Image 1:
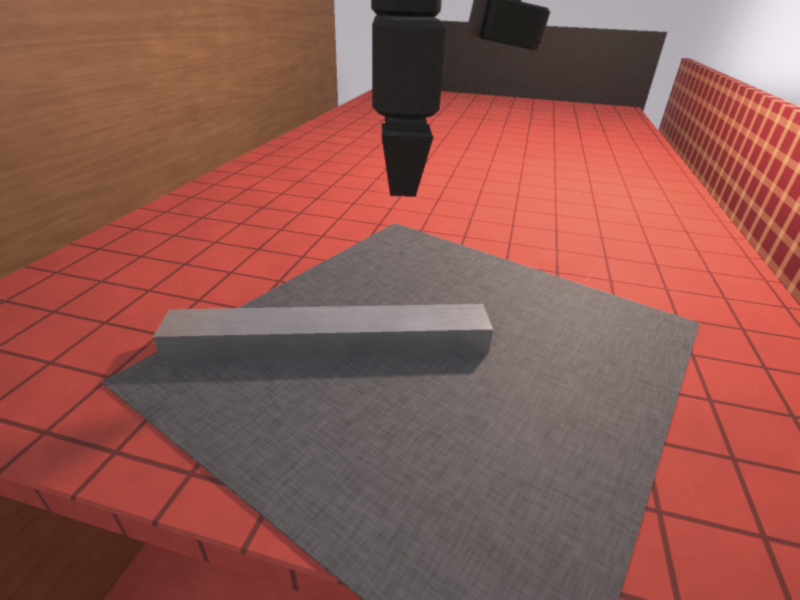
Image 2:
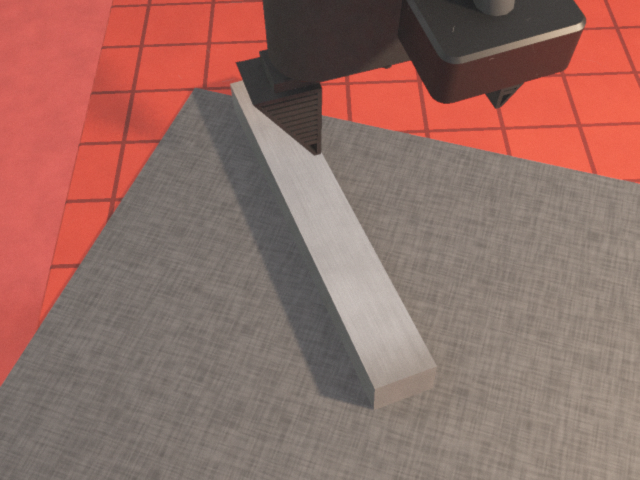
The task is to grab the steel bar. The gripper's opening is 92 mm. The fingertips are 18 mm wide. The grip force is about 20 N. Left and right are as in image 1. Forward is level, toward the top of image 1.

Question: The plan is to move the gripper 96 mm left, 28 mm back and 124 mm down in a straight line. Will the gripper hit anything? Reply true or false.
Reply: false
